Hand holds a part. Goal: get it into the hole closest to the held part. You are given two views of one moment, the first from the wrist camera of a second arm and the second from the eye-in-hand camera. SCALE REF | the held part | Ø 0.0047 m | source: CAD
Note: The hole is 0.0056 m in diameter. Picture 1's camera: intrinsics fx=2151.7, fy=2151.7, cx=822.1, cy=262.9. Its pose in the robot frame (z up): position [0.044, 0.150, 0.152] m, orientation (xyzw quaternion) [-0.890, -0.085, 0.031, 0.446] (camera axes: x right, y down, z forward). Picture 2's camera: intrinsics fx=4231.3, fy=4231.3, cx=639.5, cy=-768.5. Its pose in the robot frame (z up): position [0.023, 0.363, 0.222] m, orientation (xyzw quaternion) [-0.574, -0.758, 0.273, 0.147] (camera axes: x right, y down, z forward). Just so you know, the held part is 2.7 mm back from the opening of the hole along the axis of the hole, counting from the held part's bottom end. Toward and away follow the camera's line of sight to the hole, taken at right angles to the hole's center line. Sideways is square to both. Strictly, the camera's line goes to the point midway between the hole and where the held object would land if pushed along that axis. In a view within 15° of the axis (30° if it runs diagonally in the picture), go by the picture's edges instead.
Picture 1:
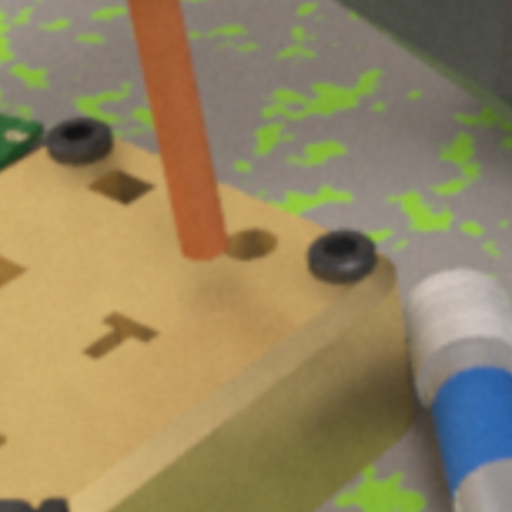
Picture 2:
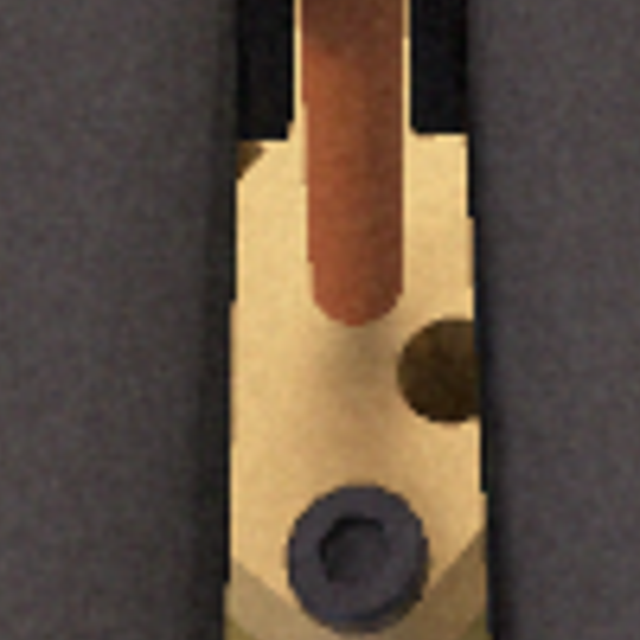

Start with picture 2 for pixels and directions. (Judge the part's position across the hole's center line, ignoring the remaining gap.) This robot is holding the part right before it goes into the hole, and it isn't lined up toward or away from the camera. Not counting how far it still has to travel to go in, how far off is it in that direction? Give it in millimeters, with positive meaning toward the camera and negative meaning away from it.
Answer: -4.9 mm

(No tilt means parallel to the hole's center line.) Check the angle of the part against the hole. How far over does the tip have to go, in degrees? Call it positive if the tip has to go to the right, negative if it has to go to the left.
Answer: +8°

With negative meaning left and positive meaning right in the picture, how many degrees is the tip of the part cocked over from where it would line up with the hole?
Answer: -8°

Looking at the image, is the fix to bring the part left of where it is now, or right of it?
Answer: The fix is to bring it right.

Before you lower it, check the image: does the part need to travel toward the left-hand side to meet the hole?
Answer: No

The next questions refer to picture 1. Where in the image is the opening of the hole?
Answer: (250, 244)

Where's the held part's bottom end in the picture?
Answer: (205, 251)

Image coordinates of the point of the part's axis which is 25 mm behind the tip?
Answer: (157, 18)

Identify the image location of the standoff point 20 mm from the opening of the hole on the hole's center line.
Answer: (221, 77)

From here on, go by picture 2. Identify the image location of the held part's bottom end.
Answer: (357, 284)

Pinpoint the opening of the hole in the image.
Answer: (452, 370)

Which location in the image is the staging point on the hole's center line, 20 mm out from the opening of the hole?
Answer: (397, 210)

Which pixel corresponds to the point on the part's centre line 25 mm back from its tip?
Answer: (352, 47)

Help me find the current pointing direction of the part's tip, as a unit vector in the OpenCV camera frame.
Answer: [-0.04, 0.62, 0.78]

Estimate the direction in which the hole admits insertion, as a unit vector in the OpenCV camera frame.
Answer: [0.09, 0.58, 0.81]

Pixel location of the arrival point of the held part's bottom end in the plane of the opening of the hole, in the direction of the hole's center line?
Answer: (364, 304)

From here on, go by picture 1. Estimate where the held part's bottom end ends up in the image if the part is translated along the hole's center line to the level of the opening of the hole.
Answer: (209, 272)

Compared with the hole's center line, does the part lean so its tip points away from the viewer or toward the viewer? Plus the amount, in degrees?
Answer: toward, 8°

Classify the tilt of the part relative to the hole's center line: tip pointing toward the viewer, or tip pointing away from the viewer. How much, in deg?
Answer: toward, 8°
